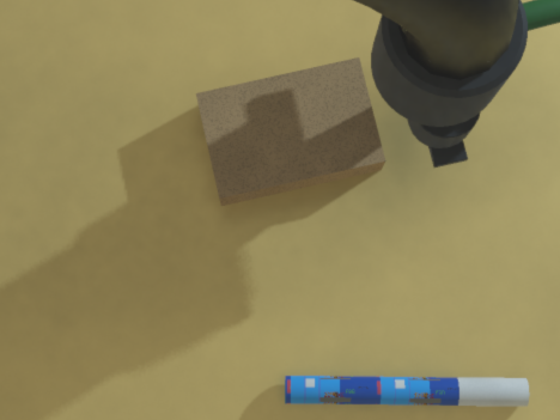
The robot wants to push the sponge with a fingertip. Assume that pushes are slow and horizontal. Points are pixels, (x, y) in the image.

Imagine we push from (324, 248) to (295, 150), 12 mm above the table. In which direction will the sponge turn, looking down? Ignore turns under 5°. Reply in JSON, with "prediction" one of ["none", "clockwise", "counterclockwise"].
{"prediction": "none"}
